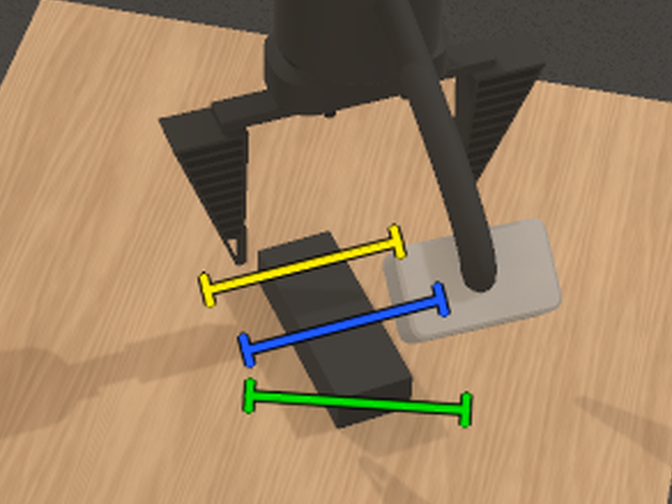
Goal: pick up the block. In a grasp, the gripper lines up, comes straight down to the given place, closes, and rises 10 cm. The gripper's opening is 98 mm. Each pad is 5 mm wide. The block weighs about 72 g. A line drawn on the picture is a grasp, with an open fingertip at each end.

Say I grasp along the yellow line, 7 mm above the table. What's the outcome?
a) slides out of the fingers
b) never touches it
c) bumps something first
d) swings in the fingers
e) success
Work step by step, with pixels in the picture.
Open fingertips: (207, 290) and (397, 241)
Way in: clear.
The fingers overlap it by 14 mm from their tips.
Width at the pads: 36 mm
Once gripped, the pads press on it head-on.
Weight: about 72 g
Center of mass: (333, 327), 46 mm horizontally from the middle of where it's gripped
The pads can hold that.
Answer: e
